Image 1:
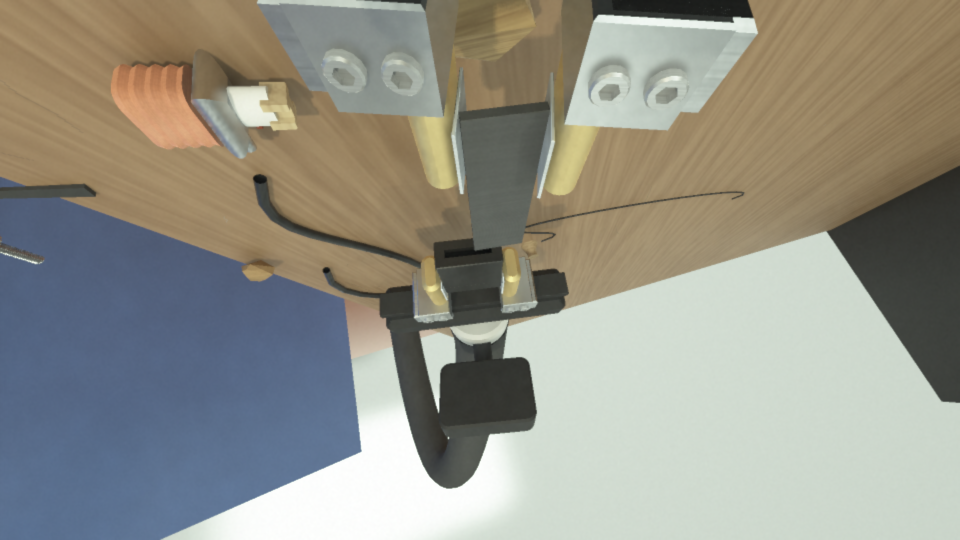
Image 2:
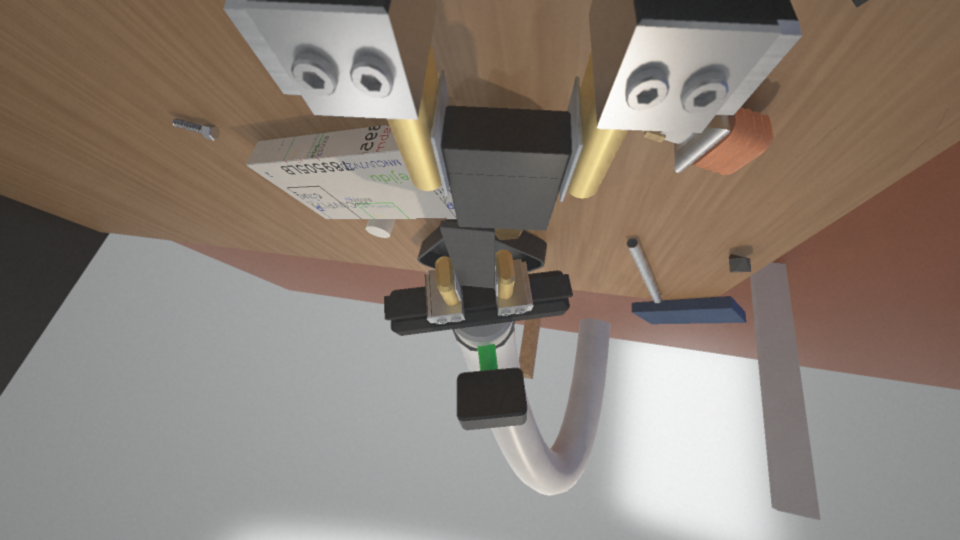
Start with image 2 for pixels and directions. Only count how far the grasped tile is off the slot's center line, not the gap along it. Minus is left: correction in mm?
12.2 mm

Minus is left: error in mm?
-12.2 mm
